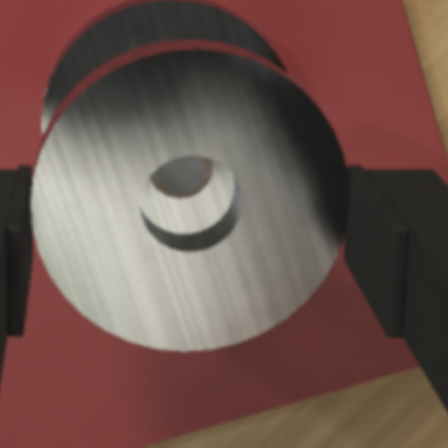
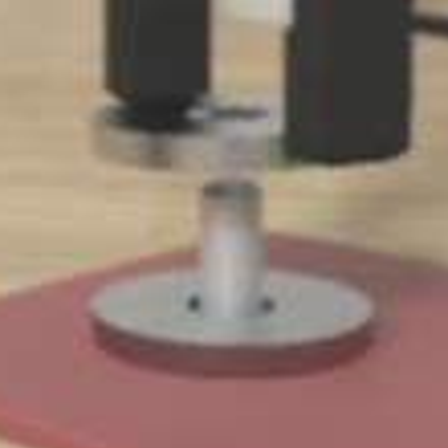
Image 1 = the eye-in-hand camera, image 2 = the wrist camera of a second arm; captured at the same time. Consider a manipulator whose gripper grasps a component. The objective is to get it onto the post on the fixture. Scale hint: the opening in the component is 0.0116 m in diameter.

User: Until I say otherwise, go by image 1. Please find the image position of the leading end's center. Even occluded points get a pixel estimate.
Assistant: (185, 187)
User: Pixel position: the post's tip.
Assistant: (181, 171)
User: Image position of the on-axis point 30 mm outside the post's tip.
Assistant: (215, 304)
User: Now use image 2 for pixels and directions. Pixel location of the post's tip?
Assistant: (231, 182)
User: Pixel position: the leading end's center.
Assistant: (231, 148)
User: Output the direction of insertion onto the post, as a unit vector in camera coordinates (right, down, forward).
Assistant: [0.03, 0.98, 0.18]
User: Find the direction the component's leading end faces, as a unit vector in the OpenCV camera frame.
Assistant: [0.04, 0.99, 0.15]
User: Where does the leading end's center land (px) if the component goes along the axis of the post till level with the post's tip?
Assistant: (231, 182)
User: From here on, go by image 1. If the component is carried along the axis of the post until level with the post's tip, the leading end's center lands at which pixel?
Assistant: (181, 172)
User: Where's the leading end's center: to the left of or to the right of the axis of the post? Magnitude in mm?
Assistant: 0.0 mm
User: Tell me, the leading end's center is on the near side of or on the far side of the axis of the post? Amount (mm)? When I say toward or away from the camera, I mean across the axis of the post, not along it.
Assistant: Far side, 0.1 mm
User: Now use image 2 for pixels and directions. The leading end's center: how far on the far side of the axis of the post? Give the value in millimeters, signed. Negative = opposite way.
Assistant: 0.1
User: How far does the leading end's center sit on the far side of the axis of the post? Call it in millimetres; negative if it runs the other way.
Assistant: 0.1
